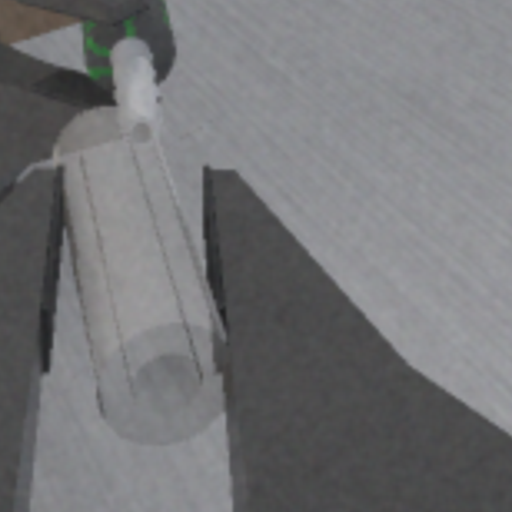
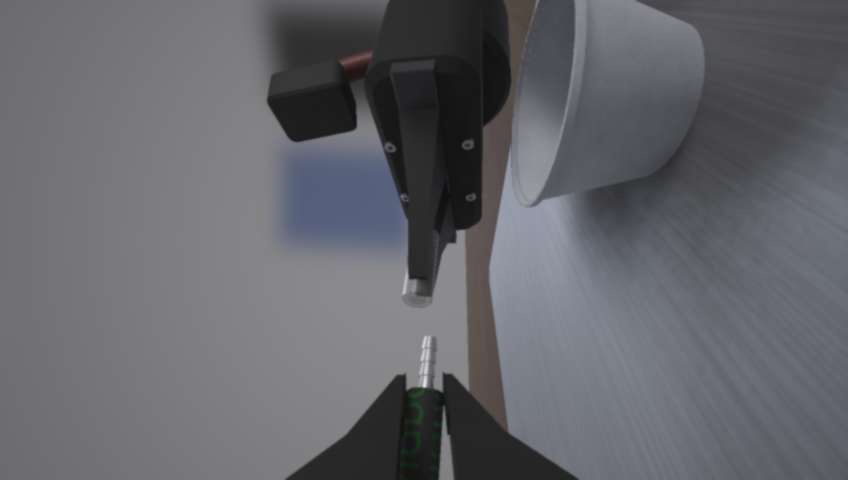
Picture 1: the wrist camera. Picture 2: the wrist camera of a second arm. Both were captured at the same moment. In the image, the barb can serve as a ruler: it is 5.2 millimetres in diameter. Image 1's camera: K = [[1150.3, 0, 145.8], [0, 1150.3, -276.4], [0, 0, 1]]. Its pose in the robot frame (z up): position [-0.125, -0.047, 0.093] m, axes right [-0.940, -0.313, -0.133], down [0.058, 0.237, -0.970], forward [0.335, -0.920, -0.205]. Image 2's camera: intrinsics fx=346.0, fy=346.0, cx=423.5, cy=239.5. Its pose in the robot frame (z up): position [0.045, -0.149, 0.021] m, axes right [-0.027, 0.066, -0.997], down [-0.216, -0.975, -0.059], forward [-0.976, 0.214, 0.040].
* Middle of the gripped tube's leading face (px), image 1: [105, 152]
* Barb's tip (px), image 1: [142, 132]
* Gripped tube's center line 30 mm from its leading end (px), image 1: [164, 373]
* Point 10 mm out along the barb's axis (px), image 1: [150, 187]
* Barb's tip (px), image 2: [430, 338]
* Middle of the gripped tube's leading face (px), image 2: [416, 300]
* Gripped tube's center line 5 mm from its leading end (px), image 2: [418, 288]
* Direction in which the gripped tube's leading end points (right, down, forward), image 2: [-0.10, 0.75, -0.66]
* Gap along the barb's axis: 12 mm
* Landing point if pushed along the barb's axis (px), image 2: [413, 332]
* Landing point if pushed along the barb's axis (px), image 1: [100, 91]
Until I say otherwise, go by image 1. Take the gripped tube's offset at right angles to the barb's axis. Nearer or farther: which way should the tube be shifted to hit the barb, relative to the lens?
Farther
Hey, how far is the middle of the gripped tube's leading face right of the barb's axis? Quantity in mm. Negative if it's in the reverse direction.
-4
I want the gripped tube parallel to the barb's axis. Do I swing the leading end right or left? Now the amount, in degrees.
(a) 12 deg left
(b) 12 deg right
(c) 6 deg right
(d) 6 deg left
c
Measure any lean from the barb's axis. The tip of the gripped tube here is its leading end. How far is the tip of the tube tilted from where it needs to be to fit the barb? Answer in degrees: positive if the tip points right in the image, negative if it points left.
-6°
